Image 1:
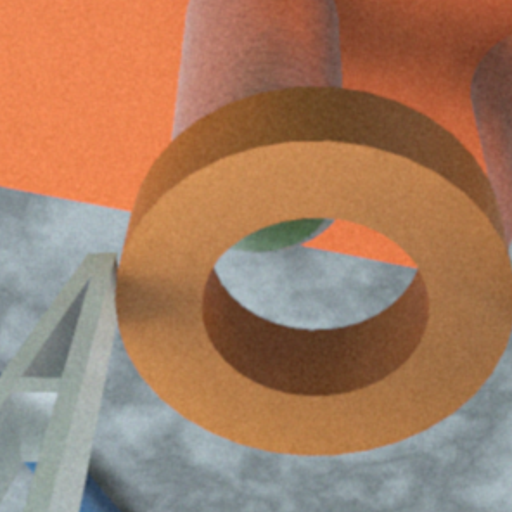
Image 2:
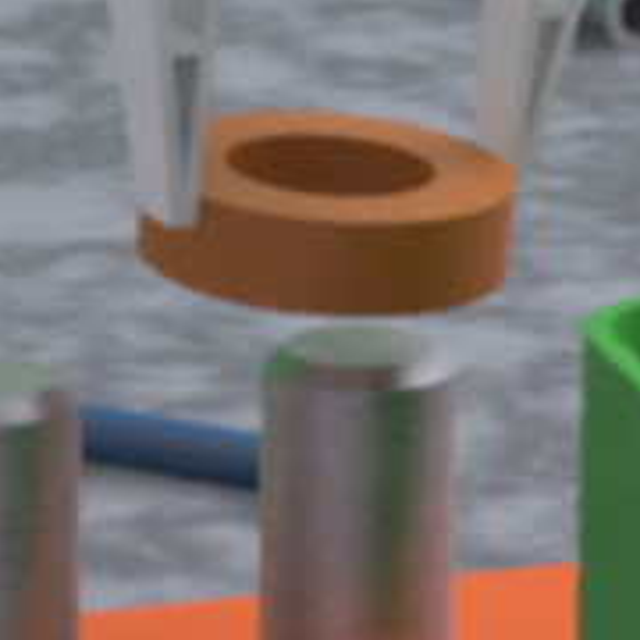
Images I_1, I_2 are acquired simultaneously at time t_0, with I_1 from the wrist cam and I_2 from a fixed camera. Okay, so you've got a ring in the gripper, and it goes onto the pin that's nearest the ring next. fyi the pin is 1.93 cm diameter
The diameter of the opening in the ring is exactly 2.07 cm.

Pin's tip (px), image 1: (258, 196)
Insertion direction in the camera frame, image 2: [-0.03, 0.98, 0.19]

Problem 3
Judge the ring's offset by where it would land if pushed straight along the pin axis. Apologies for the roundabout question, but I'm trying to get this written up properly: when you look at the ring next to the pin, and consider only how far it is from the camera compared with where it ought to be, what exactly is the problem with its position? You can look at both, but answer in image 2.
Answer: It's too close to the camera
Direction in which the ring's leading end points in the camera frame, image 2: [-0.11, 0.97, 0.23]

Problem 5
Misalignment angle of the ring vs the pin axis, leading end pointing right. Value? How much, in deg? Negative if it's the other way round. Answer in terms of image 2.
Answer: -4

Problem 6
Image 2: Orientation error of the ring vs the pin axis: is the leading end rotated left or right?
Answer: Left
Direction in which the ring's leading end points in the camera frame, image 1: [0.00, -0.50, 0.87]
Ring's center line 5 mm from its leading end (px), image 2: (326, 210)
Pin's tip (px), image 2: (359, 344)
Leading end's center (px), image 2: (321, 259)

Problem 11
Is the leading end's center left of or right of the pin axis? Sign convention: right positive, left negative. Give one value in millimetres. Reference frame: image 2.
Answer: -3.8

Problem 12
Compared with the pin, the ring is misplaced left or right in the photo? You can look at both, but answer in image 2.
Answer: Left

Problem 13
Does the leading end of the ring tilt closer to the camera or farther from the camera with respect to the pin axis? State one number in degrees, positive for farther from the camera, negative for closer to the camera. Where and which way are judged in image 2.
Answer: 3

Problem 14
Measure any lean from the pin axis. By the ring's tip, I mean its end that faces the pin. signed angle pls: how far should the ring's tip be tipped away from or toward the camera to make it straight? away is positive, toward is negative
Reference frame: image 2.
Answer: -3°
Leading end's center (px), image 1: (316, 247)
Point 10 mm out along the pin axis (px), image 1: (257, 260)
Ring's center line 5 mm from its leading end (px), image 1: (315, 279)
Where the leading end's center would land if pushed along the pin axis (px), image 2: (320, 357)
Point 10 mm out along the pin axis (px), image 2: (361, 246)
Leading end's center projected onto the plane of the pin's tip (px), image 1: (313, 183)

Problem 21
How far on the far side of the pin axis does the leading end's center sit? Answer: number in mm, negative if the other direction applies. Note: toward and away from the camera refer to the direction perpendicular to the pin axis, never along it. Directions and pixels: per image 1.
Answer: -1.6

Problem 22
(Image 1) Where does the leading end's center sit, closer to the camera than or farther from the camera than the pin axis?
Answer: Closer
